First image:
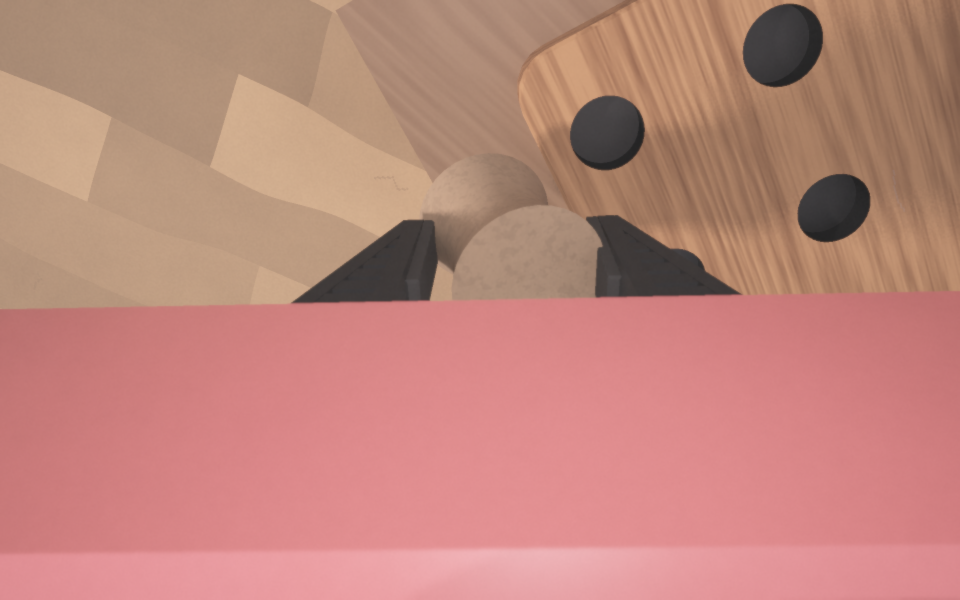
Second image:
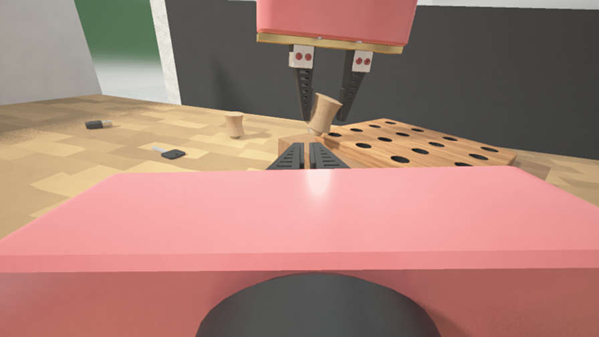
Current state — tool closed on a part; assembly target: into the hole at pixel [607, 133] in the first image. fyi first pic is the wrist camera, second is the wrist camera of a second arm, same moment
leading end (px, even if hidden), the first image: (476, 207)
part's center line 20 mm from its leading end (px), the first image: (502, 243)
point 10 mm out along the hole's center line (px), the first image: (614, 143)
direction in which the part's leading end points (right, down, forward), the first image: [-0.27, -0.47, 0.84]
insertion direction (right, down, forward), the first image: [0.01, -0.42, 0.91]
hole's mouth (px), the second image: (334, 134)
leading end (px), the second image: (314, 133)
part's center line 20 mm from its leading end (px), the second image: (322, 115)
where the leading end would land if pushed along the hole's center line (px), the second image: (313, 139)
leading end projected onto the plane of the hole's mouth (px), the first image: (477, 198)
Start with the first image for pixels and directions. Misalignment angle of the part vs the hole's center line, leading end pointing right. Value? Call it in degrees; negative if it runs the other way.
-16.6
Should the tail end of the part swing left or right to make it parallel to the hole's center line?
left
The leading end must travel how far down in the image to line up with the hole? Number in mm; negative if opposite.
-15.0
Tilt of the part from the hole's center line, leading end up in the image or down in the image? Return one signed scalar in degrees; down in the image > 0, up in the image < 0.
-3.8
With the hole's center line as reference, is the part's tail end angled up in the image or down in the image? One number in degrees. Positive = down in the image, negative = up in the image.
3.8
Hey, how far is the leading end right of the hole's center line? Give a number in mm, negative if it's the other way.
-28.8
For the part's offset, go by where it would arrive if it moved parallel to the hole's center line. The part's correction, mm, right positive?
28.8 mm
